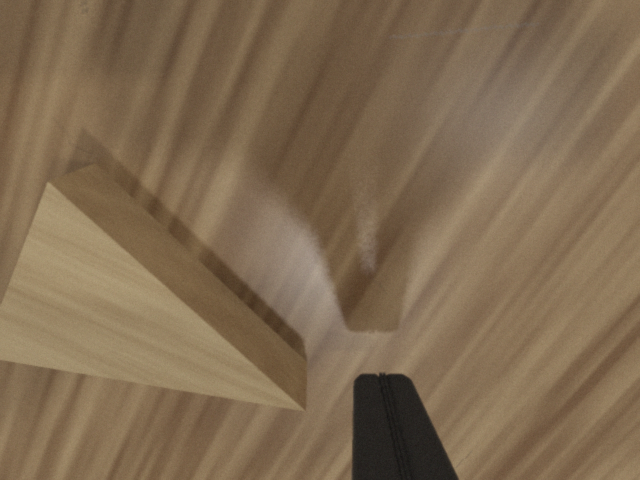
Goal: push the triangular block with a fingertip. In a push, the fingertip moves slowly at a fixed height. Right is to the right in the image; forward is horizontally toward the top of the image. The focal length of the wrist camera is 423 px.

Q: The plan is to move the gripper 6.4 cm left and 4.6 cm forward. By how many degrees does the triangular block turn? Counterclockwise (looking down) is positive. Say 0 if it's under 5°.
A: 9
